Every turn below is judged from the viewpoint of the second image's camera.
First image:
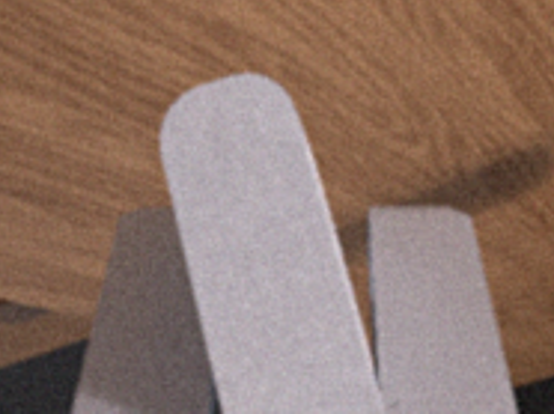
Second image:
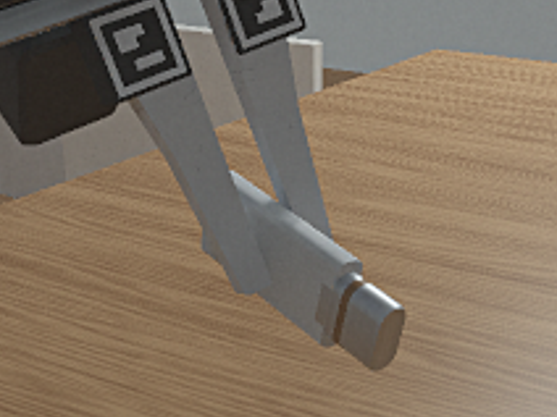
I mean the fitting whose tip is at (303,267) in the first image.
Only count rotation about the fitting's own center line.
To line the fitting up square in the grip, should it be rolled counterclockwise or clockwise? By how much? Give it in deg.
counterclockwise, 17°
